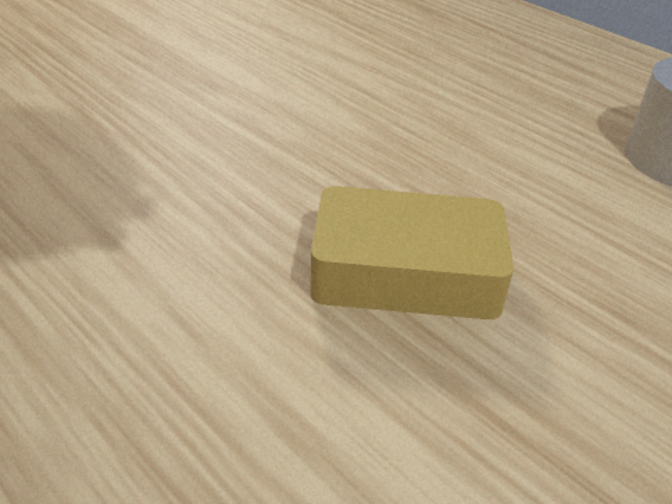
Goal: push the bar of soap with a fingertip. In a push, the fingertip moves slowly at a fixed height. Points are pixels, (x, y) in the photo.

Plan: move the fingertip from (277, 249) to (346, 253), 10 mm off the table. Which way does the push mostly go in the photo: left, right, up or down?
right

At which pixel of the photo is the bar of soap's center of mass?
(409, 249)

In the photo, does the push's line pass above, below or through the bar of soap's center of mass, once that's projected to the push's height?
Through it

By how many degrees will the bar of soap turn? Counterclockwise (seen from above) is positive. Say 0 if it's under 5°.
0
